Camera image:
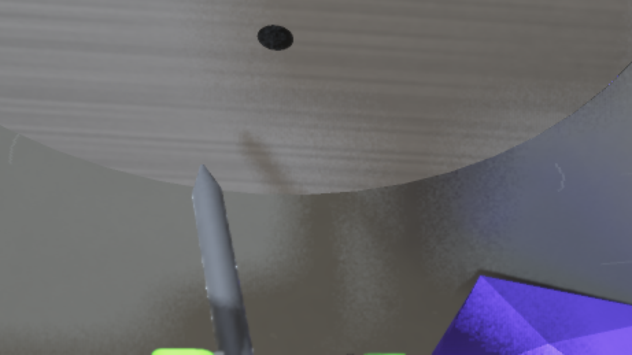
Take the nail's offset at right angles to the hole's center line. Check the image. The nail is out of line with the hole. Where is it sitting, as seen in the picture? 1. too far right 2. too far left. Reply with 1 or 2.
2
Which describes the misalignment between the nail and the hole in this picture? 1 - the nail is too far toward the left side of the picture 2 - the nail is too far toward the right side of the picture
1
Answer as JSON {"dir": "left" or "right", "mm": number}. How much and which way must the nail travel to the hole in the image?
{"dir": "right", "mm": 4.3}
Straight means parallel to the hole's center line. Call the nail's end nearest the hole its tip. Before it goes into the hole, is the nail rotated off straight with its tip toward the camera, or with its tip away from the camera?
It's rotated with its tip away from the camera.
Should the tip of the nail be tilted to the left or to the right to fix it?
The tip should be tilted to the right.
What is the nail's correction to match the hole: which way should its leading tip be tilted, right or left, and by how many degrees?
Right, 14 degrees
